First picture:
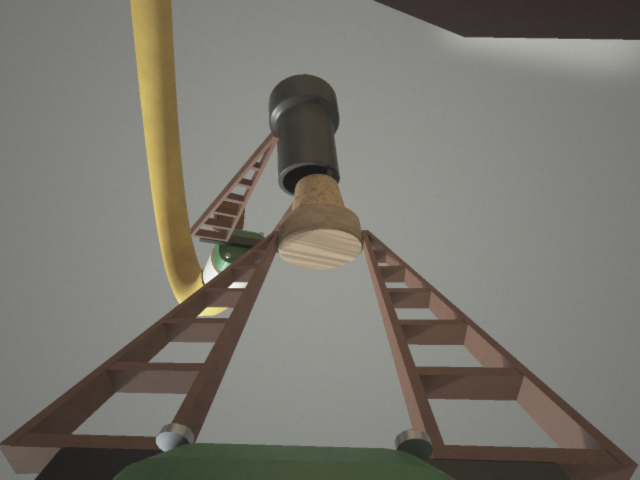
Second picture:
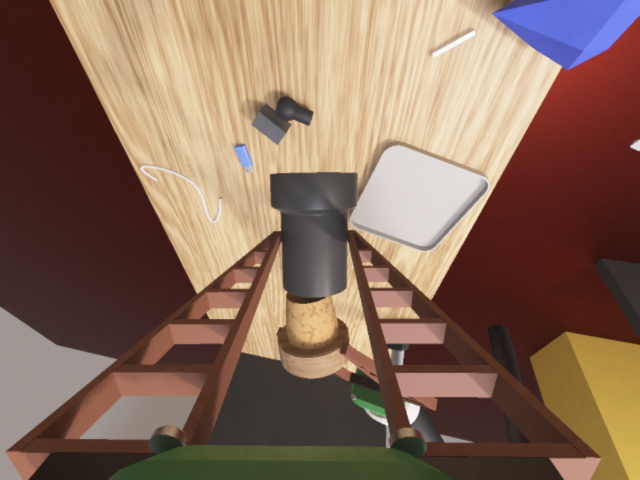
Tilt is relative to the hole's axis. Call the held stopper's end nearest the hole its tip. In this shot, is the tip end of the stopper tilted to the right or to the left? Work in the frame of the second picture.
It's tilted to the left.

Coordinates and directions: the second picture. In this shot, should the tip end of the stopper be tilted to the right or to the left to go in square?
It should be tilted to the right.

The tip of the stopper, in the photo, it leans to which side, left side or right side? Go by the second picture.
left

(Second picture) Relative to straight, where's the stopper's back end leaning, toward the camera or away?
It's leaning away from the camera.

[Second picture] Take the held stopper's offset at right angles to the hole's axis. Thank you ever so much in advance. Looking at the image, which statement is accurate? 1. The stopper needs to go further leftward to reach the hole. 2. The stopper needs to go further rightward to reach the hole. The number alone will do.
2

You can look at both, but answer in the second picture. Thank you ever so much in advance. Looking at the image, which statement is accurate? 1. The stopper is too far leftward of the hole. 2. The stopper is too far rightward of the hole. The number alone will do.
1

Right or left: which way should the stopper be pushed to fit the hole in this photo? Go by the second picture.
It should be pushed to the right.

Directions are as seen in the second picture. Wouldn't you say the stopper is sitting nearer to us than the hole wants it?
No
